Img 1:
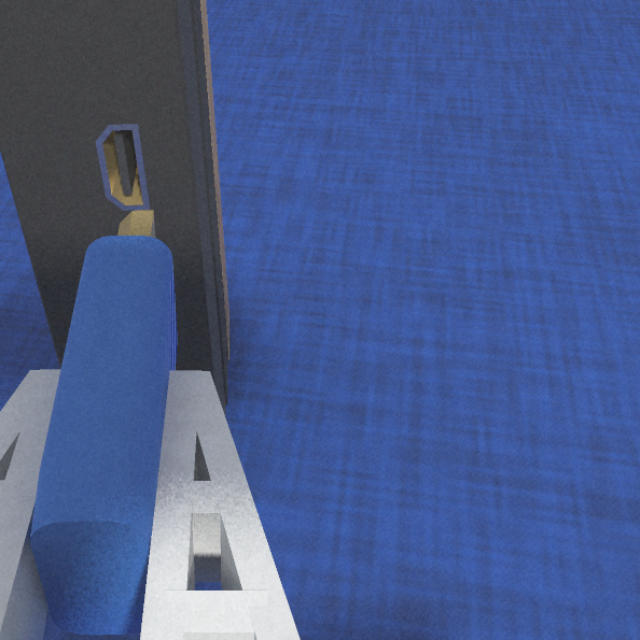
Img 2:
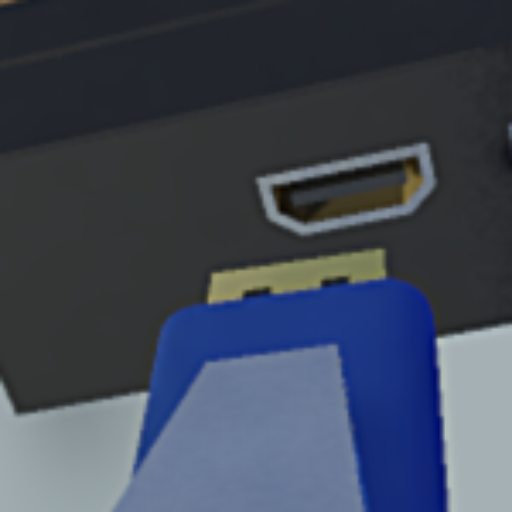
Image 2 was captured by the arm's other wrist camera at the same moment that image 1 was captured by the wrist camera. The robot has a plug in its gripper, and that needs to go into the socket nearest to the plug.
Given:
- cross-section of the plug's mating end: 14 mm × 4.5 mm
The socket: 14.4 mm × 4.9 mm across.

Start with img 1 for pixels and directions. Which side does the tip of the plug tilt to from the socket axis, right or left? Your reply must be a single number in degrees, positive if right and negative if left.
-1

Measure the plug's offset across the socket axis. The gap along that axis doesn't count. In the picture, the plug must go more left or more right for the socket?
More left

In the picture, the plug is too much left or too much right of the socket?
Too much right

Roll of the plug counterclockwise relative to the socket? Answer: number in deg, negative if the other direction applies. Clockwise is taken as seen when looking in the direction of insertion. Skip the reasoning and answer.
-3

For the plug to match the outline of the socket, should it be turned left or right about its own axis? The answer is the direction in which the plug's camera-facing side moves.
Left

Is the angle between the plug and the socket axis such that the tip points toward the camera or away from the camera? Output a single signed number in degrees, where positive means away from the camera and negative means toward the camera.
0

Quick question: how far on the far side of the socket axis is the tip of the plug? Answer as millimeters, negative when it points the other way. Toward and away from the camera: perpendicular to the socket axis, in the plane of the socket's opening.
-3.8
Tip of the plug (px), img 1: [139, 251]
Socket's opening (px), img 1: [122, 169]
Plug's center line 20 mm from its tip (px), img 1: [125, 363]
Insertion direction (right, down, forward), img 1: [-0.01, -0.62, 0.79]
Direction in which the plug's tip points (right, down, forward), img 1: [-0.03, -0.62, 0.79]
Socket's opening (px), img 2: [348, 192]
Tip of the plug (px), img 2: [302, 283]
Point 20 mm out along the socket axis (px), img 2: [347, 307]
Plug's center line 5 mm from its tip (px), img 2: [300, 317]
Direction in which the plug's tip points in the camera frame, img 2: [0.05, -0.61, 0.79]
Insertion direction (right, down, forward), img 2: [0.05, -0.62, 0.78]
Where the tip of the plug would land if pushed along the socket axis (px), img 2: [310, 148]
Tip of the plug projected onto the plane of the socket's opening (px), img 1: [154, 154]
